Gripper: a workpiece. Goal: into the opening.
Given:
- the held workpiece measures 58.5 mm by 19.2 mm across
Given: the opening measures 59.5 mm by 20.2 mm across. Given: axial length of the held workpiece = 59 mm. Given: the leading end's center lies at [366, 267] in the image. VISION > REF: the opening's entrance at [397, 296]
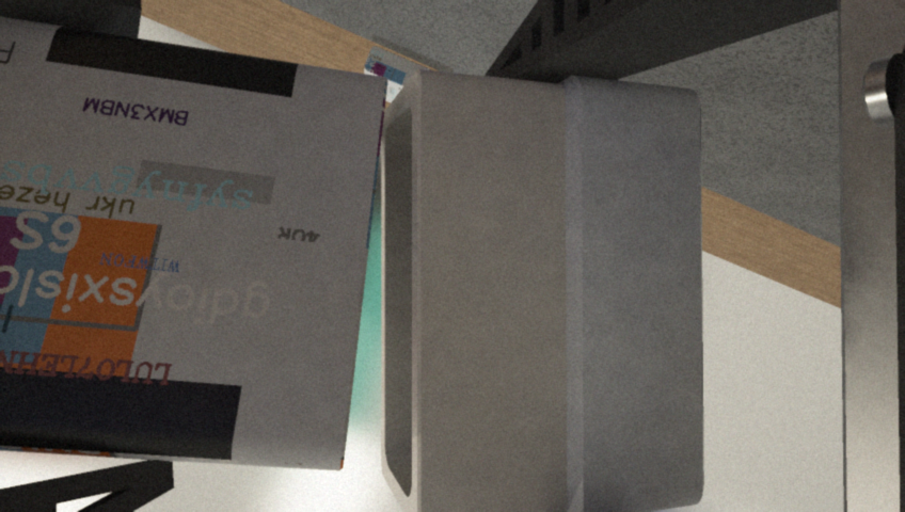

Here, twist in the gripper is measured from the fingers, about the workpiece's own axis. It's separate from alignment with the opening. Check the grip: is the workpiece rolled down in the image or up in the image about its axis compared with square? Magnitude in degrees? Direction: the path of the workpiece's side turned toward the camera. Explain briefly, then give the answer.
Across its leading end, its midline runs from [343, 465] to [385, 104]
Square in the fingers, that would run from [343, 465] to [385, 101]
So it's rolled about 2° up in the image
Answer: Up, 2°
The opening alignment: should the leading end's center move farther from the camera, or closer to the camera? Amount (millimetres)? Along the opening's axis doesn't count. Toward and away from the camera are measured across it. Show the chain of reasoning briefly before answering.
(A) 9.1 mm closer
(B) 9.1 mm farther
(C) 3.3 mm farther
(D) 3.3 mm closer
Leading end at [366, 267], opening at [397, 296]
Gap along the axis ≈ 5.5 mm
Pushed straight in, it lands at [401, 267]
Its miss has a component of 4.5 px closer to the camera
Scale that way ≈ 1.38 px/mm
Offset = 4.5 / 1.38 = 3.3 mm
Answer: C
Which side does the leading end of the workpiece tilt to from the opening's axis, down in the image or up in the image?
Down
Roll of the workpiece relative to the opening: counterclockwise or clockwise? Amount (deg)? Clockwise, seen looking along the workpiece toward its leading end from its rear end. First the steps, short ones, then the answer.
Across its leading end, its midline runs from [343, 465] to [385, 104]
Matched to the opening, that would run from [344, 456] to [387, 83]
So it's rolled about 15° counterclockwise
Answer: Counterclockwise, 15°
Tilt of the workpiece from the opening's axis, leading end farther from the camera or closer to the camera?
Closer
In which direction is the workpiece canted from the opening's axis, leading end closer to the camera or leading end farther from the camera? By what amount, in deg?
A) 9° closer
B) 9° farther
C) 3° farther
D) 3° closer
A
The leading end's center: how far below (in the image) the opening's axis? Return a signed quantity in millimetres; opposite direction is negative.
-4.6
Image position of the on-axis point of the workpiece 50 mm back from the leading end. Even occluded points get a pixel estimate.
[12, 228]
